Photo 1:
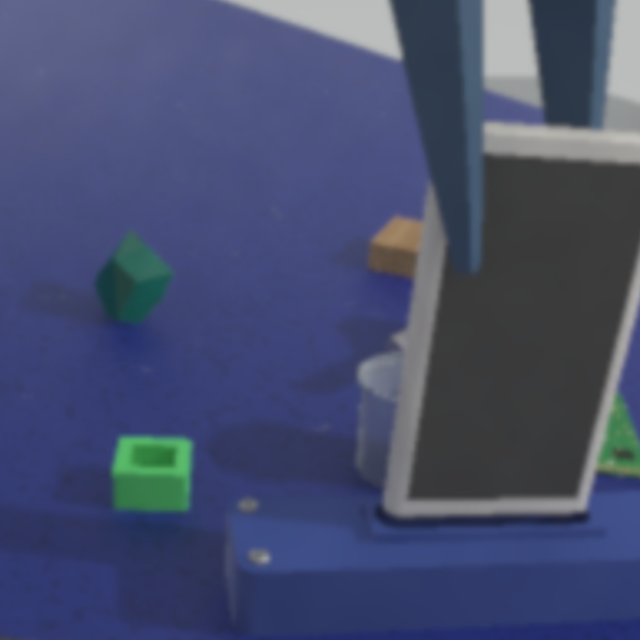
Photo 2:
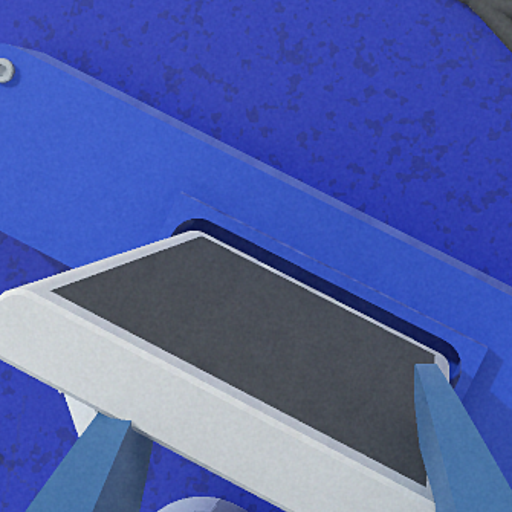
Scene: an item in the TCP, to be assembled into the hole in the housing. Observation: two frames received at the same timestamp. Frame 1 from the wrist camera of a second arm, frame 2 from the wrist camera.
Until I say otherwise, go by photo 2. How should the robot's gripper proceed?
It's lined up and straight, so guide it straight in.
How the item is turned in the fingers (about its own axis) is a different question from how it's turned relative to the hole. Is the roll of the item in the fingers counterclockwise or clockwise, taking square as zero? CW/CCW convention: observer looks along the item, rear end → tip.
Clockwise
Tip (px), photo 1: (485, 506)
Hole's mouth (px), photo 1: (484, 513)
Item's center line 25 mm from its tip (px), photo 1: (501, 428)
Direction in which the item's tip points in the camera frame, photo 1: [-0.11, 0.85, 0.51]
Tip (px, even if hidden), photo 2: (310, 311)
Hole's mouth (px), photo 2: (311, 310)
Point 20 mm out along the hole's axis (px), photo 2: (299, 324)
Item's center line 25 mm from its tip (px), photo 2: (294, 330)
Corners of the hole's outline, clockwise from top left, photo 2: (185, 208), (471, 353), (440, 414), (156, 268)
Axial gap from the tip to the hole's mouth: 2 mm
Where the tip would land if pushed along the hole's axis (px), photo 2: (311, 310)
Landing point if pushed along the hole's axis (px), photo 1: (484, 513)
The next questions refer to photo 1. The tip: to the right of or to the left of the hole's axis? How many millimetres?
0 mm
